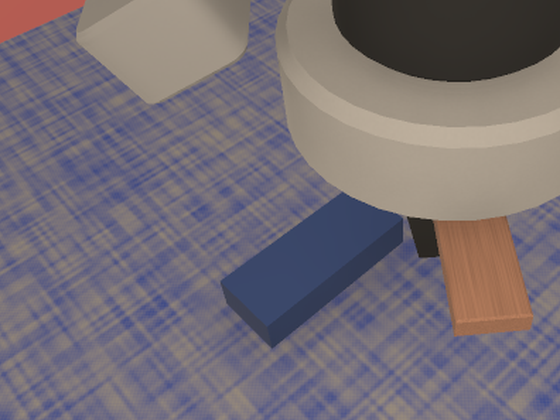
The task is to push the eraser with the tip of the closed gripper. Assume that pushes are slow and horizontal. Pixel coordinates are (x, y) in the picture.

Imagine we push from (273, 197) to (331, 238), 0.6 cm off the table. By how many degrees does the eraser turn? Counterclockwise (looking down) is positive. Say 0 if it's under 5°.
-25
